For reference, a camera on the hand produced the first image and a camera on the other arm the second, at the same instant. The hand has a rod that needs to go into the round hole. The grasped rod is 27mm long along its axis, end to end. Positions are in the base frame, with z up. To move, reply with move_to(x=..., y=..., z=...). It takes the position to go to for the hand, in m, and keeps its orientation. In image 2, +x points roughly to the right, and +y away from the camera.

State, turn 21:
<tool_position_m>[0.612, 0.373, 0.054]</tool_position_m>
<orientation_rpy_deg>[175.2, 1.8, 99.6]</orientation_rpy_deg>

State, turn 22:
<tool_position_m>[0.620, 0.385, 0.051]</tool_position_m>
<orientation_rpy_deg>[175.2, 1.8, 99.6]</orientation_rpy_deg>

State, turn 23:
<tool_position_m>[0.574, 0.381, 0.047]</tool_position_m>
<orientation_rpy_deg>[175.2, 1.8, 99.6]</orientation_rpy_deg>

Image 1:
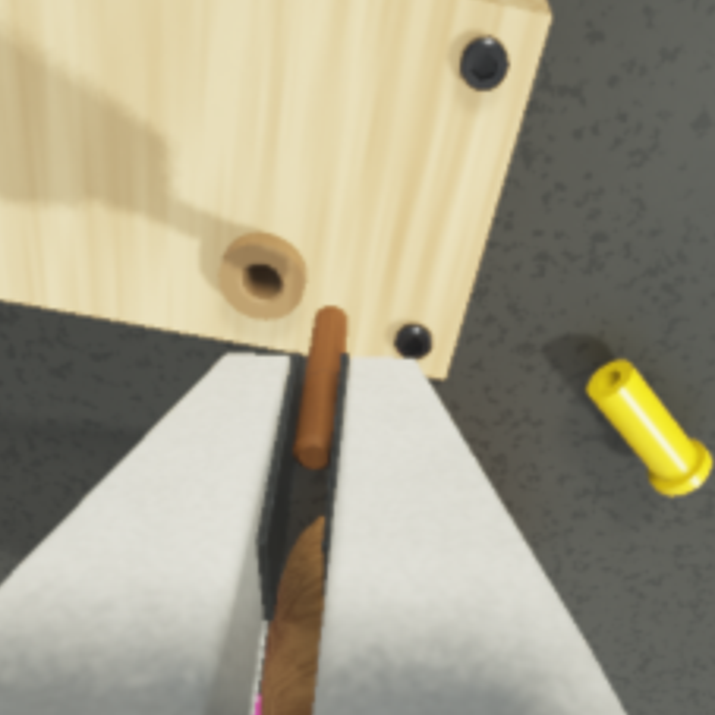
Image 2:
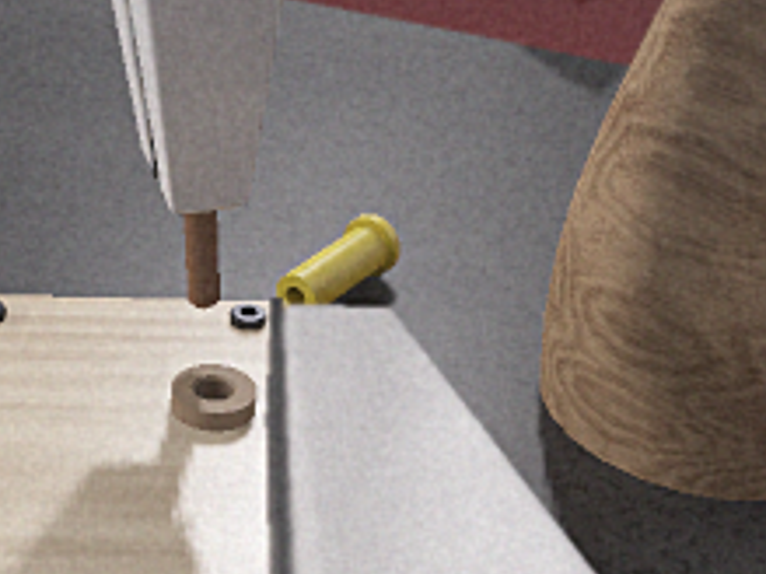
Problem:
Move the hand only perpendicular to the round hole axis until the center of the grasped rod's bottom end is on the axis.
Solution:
move_to(x=0.575, y=0.372, z=0.047)
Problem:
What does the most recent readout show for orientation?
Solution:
[175.2, 1.8, 99.6]
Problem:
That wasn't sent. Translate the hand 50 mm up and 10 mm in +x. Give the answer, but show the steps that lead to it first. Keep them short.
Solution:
Now at [0.574, 0.381, 0.047]
Move by [0.010, 0.000, 0.050]
x: 0.574 + 0.010 = 0.584
y: 0.381 + 0.000 = 0.381
z: 0.047 + 0.050 = 0.097
Answer: move_to(x=0.584, y=0.381, z=0.097)
